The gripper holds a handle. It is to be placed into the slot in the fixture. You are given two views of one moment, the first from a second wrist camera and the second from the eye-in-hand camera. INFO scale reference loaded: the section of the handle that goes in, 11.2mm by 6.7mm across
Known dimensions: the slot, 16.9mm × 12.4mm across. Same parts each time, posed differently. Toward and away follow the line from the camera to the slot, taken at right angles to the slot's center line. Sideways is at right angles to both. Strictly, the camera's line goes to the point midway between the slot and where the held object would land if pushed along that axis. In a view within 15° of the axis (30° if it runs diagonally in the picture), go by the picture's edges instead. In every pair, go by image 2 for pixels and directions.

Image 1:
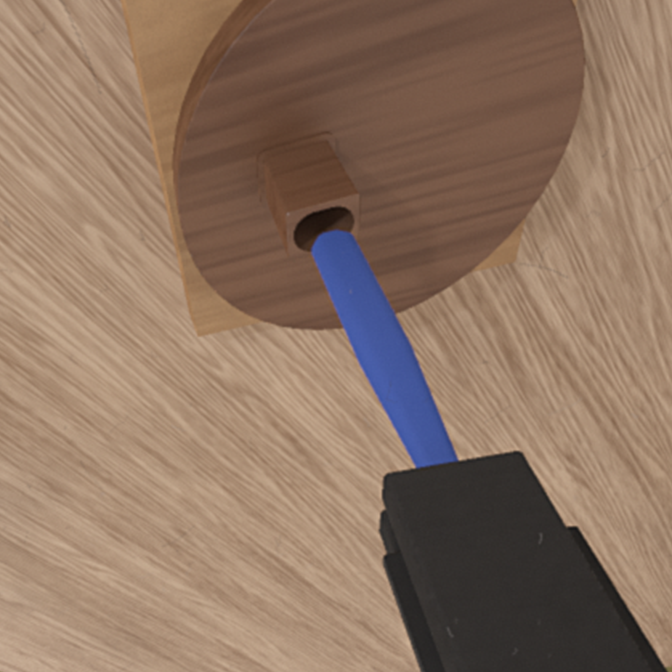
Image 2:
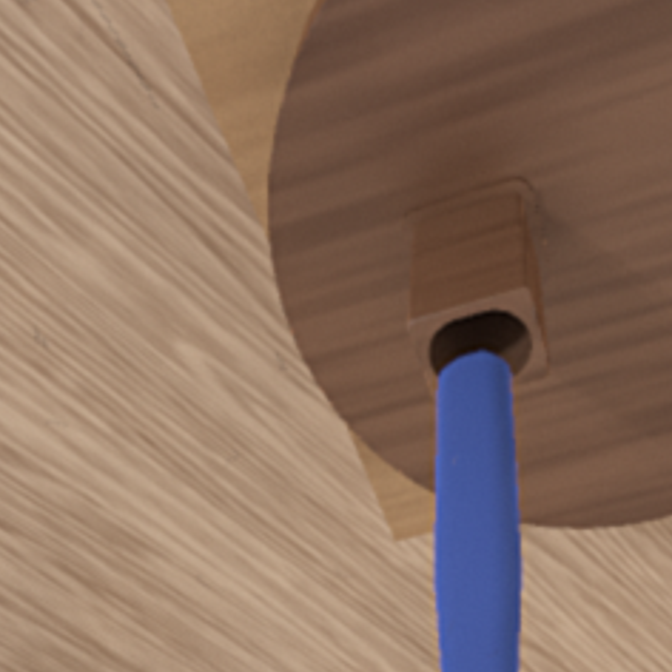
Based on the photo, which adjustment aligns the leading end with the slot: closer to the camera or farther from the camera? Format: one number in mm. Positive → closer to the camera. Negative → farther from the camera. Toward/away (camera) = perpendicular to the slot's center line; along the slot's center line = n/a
-2.2
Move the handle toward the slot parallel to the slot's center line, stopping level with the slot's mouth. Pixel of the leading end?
(473, 337)
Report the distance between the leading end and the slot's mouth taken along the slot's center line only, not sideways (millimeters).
8.9

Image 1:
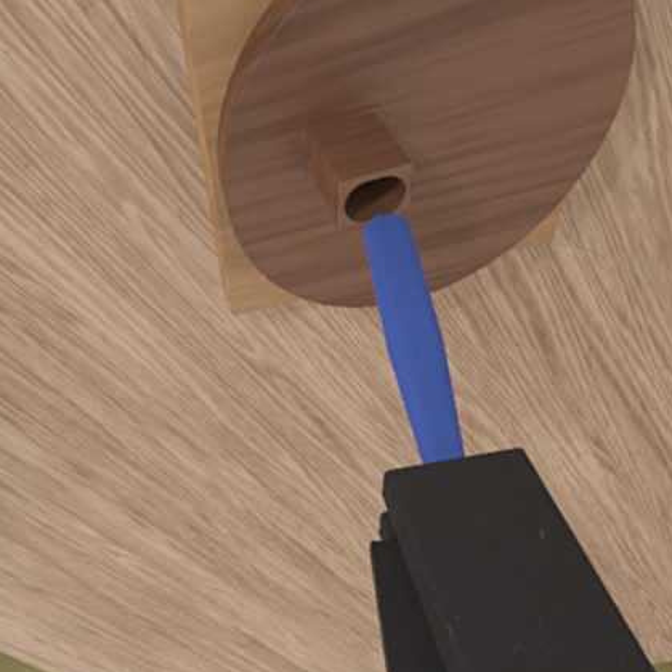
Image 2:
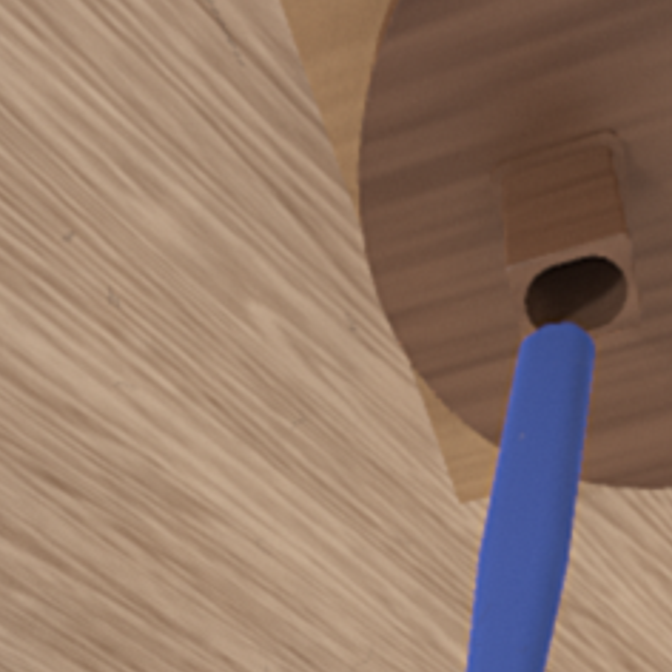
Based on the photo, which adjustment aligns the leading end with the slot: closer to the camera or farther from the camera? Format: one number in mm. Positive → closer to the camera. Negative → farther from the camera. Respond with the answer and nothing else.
-3.7
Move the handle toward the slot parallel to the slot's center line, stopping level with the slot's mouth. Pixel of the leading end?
(553, 278)
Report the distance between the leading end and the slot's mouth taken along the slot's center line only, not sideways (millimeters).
18.7

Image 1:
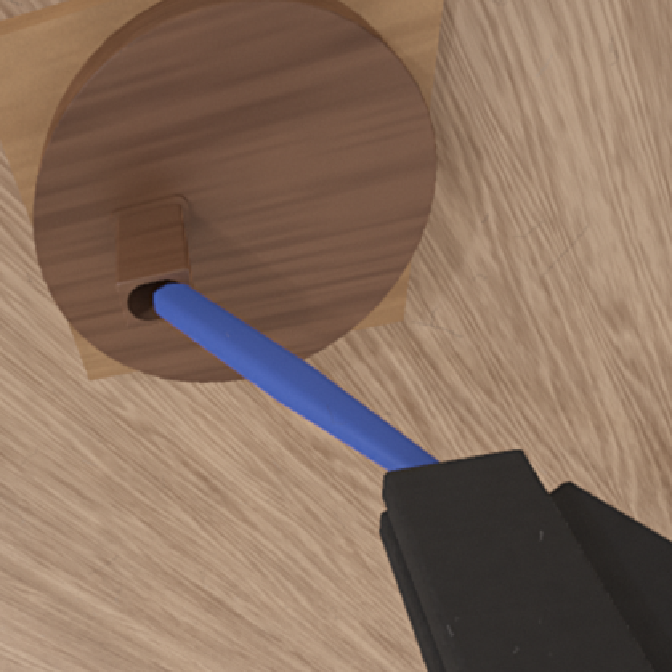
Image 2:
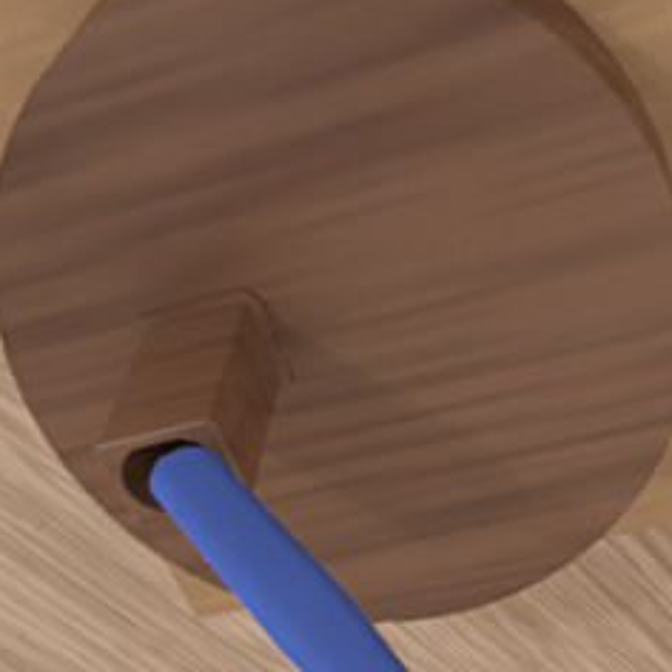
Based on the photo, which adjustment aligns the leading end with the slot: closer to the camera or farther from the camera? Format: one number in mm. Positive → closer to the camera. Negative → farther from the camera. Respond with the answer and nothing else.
-3.9
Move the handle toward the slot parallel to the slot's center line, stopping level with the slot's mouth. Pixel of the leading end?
(178, 456)
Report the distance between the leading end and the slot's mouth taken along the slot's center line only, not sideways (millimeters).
2.0
